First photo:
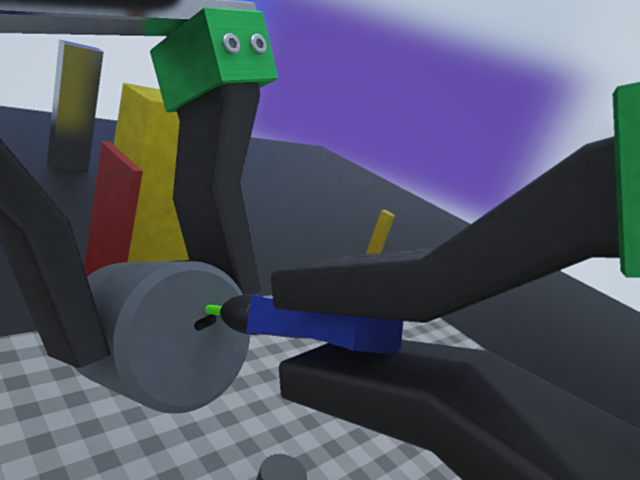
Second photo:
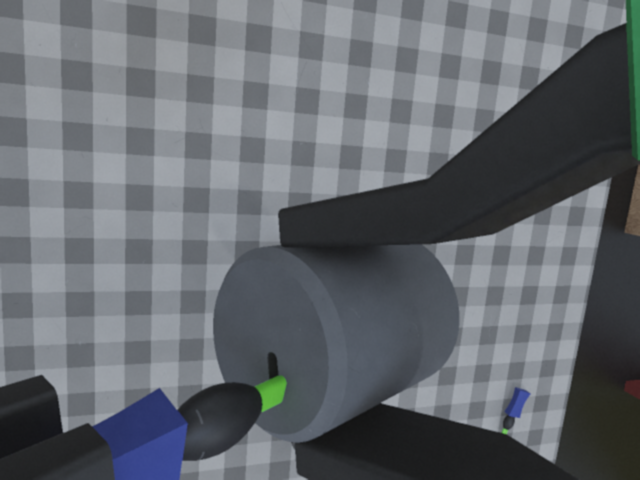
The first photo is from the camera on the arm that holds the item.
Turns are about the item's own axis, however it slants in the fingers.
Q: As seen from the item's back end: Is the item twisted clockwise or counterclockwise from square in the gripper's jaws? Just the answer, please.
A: Clockwise
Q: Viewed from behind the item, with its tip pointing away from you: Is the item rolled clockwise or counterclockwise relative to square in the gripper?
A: Clockwise
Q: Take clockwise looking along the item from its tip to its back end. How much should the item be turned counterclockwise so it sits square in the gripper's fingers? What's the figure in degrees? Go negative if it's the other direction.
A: -18
